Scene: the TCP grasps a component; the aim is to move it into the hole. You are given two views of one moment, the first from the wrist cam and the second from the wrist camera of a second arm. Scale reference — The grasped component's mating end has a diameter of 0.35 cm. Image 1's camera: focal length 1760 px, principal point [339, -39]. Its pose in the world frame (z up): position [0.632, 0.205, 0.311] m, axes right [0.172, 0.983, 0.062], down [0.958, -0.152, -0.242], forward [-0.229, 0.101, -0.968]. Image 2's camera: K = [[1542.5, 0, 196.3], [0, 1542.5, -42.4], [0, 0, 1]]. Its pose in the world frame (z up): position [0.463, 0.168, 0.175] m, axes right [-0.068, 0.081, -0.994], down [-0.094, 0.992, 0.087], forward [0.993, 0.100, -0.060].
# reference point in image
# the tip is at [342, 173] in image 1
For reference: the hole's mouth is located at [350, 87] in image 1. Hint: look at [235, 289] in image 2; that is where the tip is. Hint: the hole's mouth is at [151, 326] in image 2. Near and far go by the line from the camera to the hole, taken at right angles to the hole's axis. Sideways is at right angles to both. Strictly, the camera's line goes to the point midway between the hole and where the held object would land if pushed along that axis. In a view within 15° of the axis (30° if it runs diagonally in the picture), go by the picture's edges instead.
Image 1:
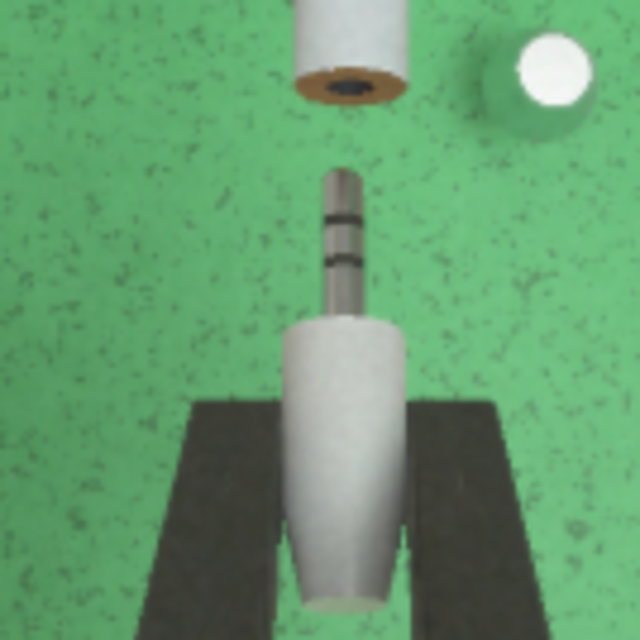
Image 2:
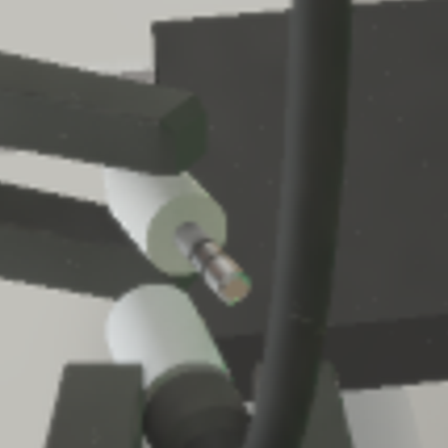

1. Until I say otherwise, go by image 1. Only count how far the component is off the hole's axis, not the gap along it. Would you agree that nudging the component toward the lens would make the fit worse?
No
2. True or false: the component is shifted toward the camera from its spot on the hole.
False
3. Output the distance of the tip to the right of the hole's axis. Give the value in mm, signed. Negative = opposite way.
-0.6
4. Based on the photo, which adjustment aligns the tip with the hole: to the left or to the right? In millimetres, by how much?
Right, 0.6 mm
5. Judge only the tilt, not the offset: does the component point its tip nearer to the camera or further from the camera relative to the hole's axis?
Further
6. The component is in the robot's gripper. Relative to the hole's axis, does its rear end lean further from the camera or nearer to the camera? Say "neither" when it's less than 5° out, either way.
Nearer
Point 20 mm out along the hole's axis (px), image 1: [349, 340]
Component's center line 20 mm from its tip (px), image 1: [344, 411]
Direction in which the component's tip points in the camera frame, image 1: [0.00, -0.86, 0.51]
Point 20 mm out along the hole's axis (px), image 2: [112, 238]
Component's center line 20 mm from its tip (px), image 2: [167, 213]
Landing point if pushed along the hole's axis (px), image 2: [246, 308]
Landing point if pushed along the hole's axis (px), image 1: [343, 126]
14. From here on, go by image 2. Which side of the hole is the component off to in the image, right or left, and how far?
Right, 9.1 mm
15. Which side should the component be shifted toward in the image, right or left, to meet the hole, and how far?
Left, 9.1 mm
